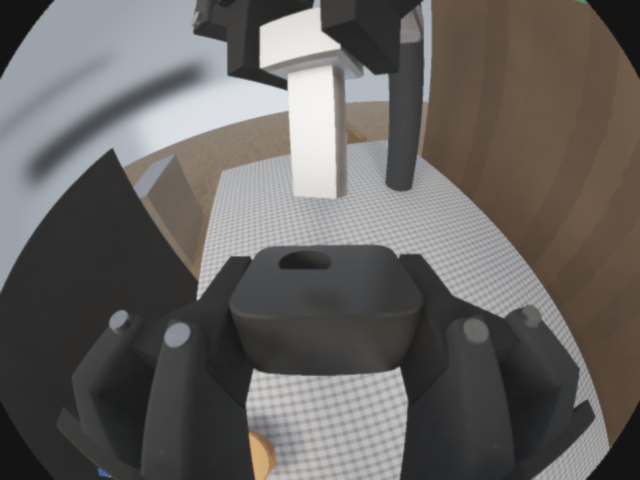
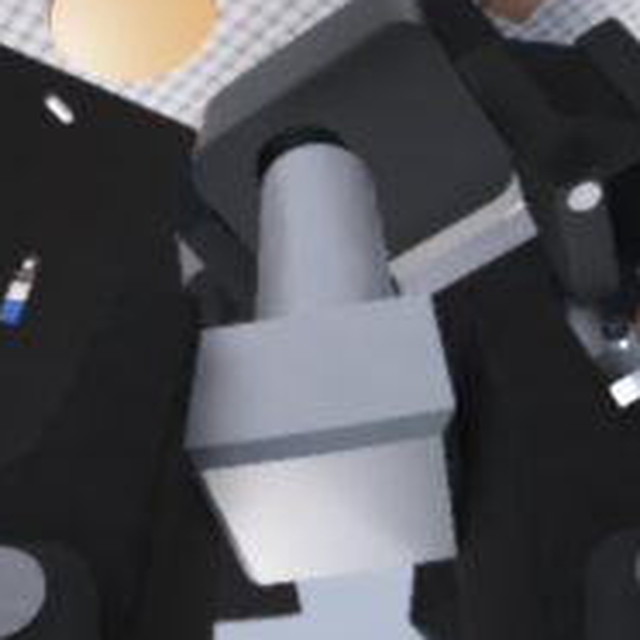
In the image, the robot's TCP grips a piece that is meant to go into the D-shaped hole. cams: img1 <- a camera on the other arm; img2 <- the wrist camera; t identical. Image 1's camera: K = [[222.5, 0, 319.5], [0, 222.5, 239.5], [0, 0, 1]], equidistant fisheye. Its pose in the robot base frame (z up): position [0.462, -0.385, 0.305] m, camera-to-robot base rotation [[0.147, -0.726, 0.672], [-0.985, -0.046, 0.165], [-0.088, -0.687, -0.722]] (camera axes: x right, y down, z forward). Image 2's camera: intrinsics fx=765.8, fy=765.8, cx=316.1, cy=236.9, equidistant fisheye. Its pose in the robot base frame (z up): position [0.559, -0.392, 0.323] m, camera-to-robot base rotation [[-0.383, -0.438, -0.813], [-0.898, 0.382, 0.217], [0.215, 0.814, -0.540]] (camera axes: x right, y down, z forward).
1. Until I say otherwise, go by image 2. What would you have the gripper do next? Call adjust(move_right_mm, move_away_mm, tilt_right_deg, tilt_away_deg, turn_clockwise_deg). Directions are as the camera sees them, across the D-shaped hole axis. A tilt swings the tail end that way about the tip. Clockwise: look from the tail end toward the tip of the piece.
adjust(-1.3, 4.8, 0, -1, -24)

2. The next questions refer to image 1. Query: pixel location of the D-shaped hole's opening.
(305, 261)

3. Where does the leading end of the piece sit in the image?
(320, 194)

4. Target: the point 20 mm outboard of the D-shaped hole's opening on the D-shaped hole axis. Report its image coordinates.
(300, 167)

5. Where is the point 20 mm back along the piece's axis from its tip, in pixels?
(317, 98)

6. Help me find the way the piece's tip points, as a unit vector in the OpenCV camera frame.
[0.04, 0.92, 0.40]

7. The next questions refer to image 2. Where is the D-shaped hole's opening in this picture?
(304, 168)

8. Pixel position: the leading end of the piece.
(318, 194)

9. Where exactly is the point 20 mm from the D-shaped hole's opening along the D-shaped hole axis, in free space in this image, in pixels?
(309, 269)

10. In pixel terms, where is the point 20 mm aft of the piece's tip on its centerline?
(327, 330)

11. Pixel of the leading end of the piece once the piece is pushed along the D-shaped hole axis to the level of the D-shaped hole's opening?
(313, 132)

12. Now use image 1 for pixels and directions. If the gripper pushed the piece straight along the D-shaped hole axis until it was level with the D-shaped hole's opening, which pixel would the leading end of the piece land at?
(321, 254)
